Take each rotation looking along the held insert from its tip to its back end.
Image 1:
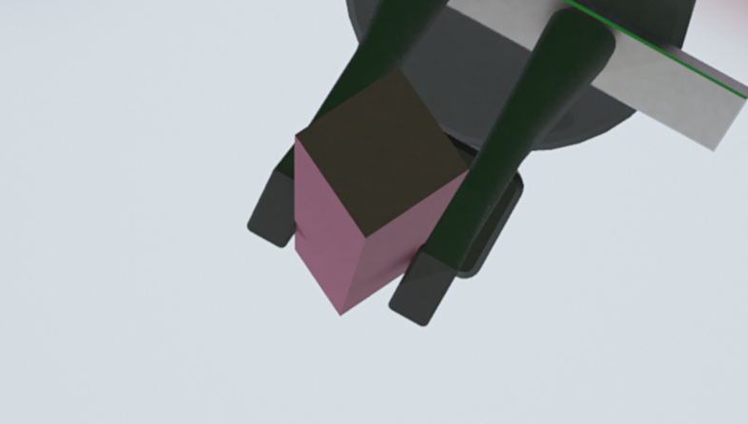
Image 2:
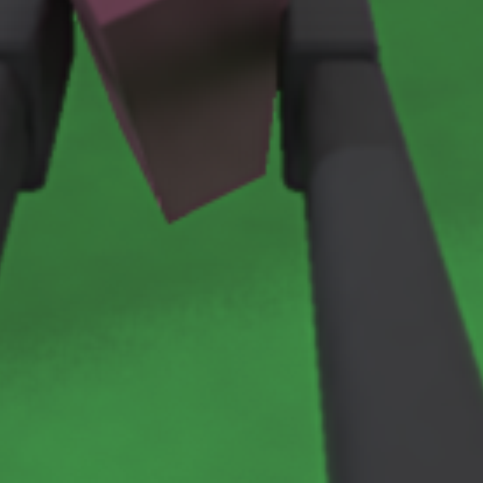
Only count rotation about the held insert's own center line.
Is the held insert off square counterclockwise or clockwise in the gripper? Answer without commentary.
Clockwise

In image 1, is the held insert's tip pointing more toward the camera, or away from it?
Toward
